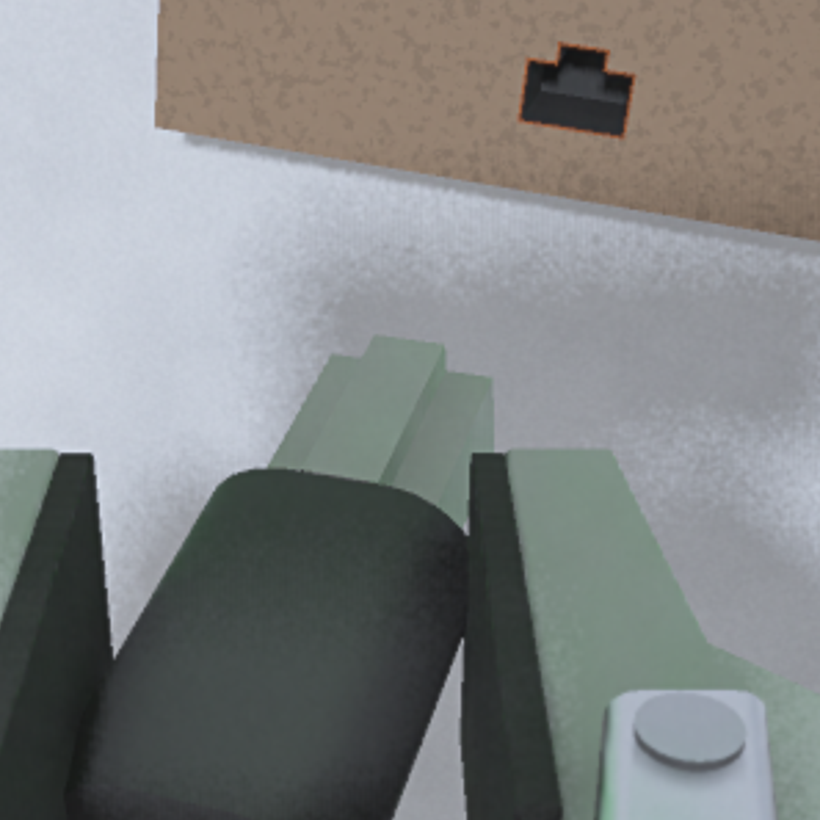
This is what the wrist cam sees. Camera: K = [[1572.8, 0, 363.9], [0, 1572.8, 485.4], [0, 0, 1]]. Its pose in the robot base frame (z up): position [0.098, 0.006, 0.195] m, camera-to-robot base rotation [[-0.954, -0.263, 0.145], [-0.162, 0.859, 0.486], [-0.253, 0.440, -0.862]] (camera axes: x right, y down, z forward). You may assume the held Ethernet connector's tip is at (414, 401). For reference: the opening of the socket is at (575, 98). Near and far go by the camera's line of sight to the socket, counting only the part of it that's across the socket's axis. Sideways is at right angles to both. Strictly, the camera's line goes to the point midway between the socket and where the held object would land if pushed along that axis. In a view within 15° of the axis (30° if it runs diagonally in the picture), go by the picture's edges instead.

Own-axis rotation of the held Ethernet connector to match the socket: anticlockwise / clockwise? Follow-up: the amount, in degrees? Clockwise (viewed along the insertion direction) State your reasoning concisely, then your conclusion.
Across its tip, its midline runs from (336, 389) to (494, 413)
Matched to the socket, that would run from (336, 383) to (494, 419)
So it's rolled about 5° anticlockwise
Answer: clockwise, 5°
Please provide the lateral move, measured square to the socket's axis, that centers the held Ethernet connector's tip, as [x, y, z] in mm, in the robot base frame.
[0.3, -2.9, 0.0]
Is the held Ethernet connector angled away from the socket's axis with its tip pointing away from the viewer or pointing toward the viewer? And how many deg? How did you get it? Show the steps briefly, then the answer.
If it were straight, the held Ethernet connector would be seen about 27° from end-on
It's seen about 42° from end-on
Its rear end leans 42 - 27 = 15° away from the viewer, so its tip points toward the viewer
Answer: toward, 15°
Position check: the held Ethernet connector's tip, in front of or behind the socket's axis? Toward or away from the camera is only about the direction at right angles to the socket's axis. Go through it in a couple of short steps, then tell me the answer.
Tip at (414, 401), socket at (575, 98)
Gap along the axis ≈ 80.0 mm
Pushed straight in, it lands at (572, 124)
Its miss has a component of 23.8 px away from the viewer
Scale that way ≈ 8.82 px/mm
Offset = 23.8 / 8.82 = 2.7 mm
Answer: behind
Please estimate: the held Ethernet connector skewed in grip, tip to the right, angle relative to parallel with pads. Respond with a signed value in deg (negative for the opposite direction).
18
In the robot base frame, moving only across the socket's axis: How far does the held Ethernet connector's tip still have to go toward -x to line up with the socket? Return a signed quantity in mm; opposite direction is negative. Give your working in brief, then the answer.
Move to the right ≈ -1.2 mm, along [-0.96, 0.30, 0.00]
Move away from the viewer ≈ -2.7 mm, along [0.30, 0.96, 0.00]
x: -1.2 × -0.96 + -2.7 × 0.3 = 0.3 mm
Answer: -0.3
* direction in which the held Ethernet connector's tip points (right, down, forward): [0.32, -0.64, 0.70]
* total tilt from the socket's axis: 15°
